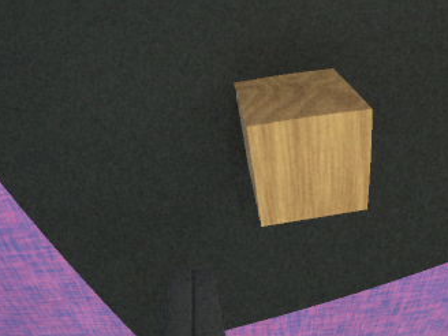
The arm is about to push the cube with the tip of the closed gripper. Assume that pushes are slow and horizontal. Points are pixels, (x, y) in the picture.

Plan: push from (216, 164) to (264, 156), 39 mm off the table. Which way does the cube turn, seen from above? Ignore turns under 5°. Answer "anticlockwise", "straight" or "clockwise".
straight

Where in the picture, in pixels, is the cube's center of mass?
(300, 142)

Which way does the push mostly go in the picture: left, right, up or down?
right
